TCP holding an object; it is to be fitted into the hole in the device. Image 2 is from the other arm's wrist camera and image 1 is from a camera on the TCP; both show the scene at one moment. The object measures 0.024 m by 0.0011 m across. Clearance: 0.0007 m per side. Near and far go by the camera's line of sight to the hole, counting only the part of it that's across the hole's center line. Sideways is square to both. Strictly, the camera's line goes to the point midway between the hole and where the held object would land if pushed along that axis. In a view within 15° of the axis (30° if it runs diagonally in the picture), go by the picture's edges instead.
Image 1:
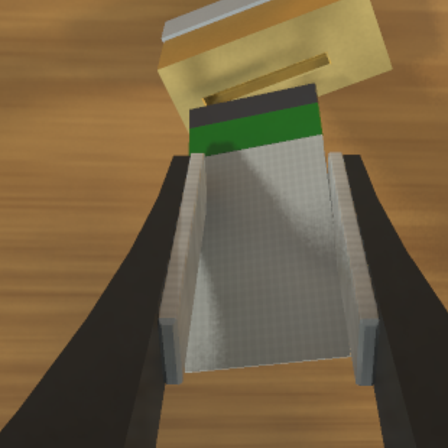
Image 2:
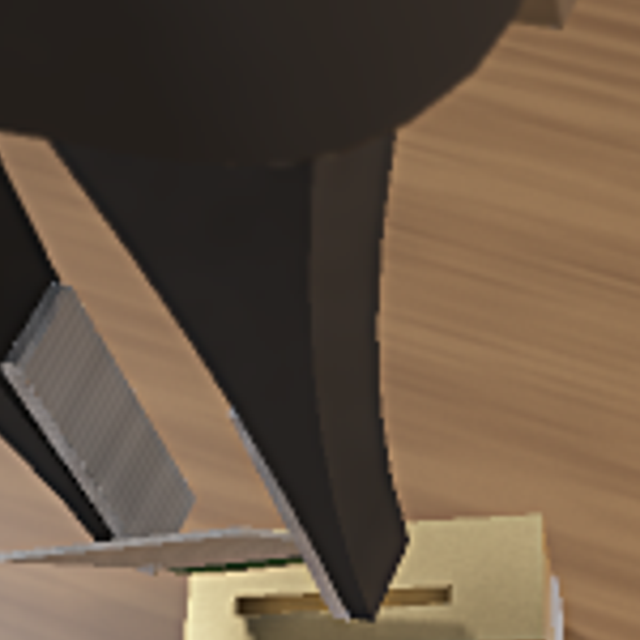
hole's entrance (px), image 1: [266, 81]
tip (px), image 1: [251, 97]
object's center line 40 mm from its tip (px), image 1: [264, 344]
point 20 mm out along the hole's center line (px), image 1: [275, 136]
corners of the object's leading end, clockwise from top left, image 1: [189, 109], [314, 82], [316, 85], [192, 112]
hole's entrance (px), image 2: [343, 599]
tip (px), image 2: [306, 559]
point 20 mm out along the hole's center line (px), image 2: [305, 502]
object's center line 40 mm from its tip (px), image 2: [130, 545]
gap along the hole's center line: 6.9 mm
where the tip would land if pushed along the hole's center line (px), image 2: [318, 590]
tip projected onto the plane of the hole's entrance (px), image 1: [249, 81]
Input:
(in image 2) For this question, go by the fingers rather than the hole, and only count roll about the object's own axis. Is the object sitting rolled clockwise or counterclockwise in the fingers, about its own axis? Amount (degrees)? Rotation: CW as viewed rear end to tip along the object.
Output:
counterclockwise, 17 deg
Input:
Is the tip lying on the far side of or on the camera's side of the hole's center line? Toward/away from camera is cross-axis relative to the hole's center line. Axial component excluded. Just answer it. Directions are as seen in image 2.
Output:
far side
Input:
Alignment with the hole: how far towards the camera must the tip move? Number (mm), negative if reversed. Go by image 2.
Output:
2.3
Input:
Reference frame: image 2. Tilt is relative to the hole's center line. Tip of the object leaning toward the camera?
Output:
No
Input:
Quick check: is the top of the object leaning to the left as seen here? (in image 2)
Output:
Yes.
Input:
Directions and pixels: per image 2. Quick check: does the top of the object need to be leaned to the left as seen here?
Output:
No.
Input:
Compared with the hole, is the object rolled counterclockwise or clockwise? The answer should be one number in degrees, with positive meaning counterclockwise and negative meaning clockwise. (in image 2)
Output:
-1
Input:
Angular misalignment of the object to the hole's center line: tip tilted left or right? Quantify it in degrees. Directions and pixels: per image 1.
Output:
right, 4 deg
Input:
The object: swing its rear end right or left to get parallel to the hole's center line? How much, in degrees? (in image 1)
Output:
right, 4 deg
